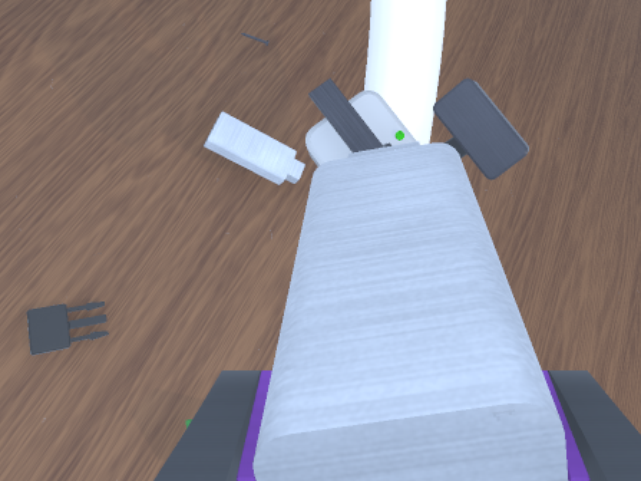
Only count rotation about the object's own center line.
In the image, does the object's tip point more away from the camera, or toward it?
Away

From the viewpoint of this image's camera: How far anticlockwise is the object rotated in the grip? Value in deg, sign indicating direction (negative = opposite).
11

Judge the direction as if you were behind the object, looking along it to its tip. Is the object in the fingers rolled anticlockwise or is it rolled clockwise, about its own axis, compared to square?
Anticlockwise

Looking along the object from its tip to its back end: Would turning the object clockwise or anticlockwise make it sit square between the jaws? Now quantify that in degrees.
11° anticlockwise
